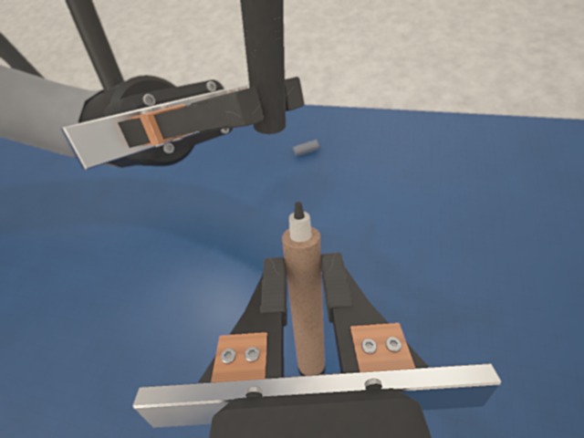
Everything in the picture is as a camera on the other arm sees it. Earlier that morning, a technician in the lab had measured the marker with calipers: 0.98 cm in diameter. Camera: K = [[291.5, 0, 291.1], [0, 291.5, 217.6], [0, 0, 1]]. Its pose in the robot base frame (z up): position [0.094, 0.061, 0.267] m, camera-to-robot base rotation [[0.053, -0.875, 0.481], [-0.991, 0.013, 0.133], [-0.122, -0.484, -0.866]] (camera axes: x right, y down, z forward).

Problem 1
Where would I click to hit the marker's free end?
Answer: (298, 203)
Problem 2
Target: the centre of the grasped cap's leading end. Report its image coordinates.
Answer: (269, 126)
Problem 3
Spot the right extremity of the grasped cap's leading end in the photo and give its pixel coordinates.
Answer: (285, 125)
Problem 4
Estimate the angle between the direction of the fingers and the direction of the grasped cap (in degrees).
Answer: 112°
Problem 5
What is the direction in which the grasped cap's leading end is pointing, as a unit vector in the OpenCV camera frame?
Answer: [0.00, 0.70, 0.71]
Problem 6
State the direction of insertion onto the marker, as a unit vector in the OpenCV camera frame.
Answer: [0.08, 0.84, 0.54]
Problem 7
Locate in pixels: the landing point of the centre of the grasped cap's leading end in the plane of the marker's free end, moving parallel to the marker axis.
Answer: (278, 196)
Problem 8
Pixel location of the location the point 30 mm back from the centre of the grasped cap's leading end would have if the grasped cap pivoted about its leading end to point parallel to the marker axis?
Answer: (258, 36)
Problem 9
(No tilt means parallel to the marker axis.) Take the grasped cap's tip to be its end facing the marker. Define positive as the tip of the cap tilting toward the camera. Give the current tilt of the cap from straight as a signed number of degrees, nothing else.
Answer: -13
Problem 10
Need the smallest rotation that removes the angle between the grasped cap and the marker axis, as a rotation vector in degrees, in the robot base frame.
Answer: [-5, 12, 3]
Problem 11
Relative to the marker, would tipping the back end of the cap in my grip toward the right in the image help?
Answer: No
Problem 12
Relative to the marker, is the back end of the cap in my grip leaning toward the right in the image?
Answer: Yes
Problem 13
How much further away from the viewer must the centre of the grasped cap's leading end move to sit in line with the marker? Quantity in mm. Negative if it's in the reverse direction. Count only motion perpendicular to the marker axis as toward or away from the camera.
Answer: -8
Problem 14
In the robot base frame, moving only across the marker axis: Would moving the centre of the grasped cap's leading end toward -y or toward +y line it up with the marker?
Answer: -y
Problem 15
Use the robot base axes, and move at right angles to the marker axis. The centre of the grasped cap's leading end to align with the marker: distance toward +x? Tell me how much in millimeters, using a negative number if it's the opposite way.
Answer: -6
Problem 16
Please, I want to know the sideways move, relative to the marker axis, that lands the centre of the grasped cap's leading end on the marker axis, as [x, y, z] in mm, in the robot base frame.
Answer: [-6.0, -9.6, 3.2]
